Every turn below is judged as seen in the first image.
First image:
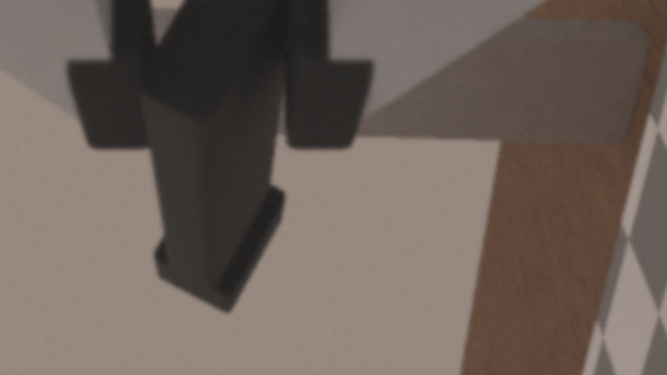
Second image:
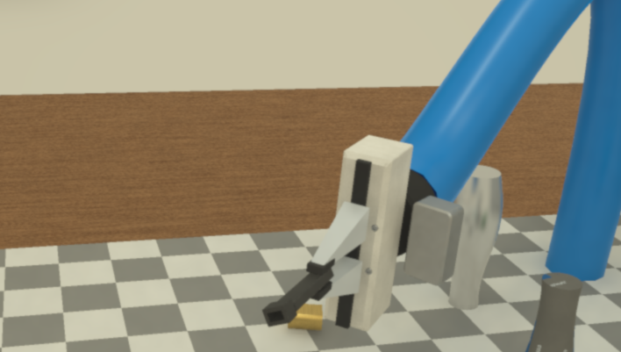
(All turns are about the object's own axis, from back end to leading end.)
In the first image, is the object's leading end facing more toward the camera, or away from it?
away
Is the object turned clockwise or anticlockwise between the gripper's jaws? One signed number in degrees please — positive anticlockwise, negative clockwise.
-28
